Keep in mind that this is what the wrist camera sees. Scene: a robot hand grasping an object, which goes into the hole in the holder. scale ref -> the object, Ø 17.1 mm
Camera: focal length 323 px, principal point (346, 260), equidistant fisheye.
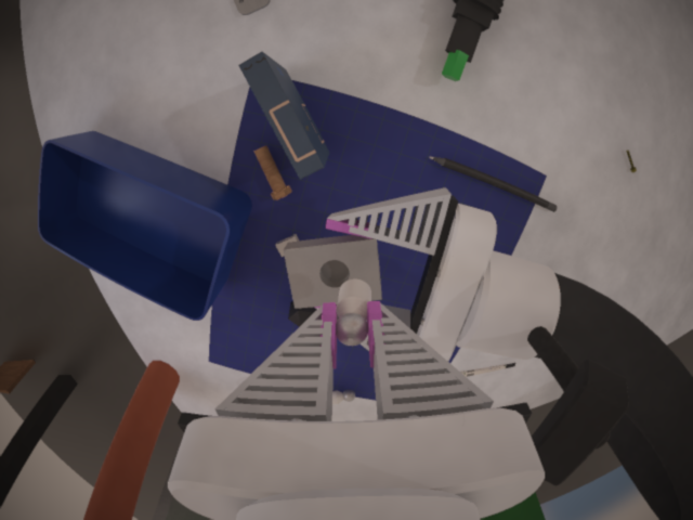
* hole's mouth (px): (334, 274)
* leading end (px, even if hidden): (355, 292)
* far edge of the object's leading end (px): (355, 304)
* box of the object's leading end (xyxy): [340, 279, 370, 304]
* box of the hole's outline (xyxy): [319, 260, 349, 287]
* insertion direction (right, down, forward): [0.01, -0.34, 0.94]
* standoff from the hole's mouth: 26.5 mm
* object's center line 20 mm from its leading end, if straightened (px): (356, 310)
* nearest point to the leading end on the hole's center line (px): (332, 292)
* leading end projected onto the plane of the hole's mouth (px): (354, 273)
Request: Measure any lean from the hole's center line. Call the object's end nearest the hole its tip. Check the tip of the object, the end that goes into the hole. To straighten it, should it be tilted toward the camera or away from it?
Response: Away from it
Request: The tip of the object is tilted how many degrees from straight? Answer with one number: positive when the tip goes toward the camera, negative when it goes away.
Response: +7°
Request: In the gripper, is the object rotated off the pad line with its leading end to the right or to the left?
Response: right
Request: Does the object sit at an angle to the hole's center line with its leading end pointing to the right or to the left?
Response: right
